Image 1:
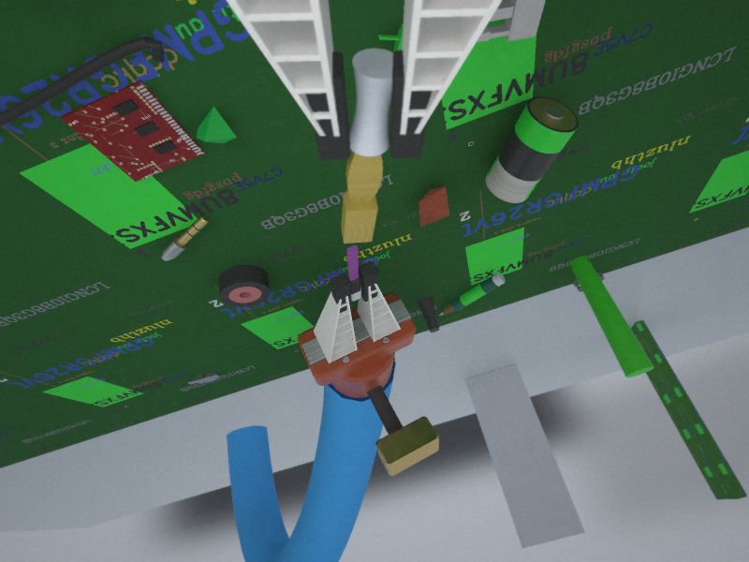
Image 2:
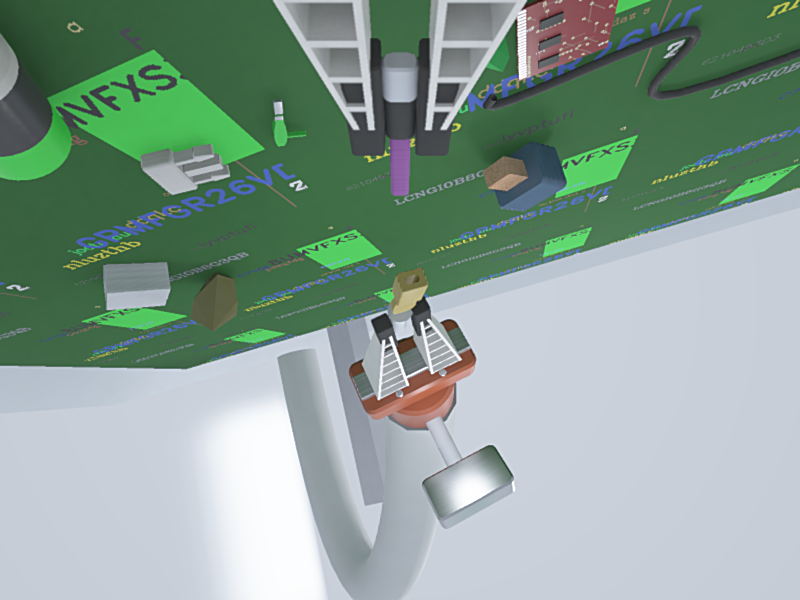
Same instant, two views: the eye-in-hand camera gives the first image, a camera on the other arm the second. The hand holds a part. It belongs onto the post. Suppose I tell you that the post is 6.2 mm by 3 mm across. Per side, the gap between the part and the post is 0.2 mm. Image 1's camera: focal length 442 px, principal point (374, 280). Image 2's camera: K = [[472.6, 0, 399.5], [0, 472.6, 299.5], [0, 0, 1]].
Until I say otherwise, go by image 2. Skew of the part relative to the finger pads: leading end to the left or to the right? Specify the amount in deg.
7° right
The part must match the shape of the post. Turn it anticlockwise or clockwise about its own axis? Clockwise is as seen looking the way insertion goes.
anticlockwise
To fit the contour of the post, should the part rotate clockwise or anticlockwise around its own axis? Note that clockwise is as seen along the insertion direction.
anticlockwise
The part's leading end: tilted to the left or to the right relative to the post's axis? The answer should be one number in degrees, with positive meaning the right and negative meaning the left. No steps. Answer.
6
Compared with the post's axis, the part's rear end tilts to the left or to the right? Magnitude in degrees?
6° left
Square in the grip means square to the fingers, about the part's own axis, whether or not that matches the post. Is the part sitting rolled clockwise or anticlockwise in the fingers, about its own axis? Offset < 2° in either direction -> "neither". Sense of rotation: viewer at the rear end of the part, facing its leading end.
anticlockwise
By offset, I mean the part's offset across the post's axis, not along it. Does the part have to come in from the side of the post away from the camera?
No
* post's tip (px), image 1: (352, 248)
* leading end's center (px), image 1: (356, 234)
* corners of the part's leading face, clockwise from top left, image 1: (340, 226), (369, 224), (372, 242), (343, 244)
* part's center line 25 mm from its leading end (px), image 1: (361, 194)
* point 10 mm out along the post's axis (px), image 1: (351, 238)
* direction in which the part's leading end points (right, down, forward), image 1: [-0.11, 0.49, 0.87]
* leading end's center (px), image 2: (412, 279)
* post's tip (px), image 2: (399, 191)
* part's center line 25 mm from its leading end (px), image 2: (405, 296)
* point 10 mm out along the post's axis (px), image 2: (399, 205)
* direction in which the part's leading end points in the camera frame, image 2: [0.10, -0.29, -0.95]
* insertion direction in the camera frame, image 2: [0.00, -0.29, -0.96]
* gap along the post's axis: 43.0 mm
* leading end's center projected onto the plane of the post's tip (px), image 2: (415, 238)
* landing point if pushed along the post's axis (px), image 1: (358, 280)
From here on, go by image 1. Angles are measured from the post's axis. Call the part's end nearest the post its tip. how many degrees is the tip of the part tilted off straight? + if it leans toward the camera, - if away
+2°
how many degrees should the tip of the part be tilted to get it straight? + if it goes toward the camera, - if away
-2°
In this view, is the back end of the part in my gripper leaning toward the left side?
No
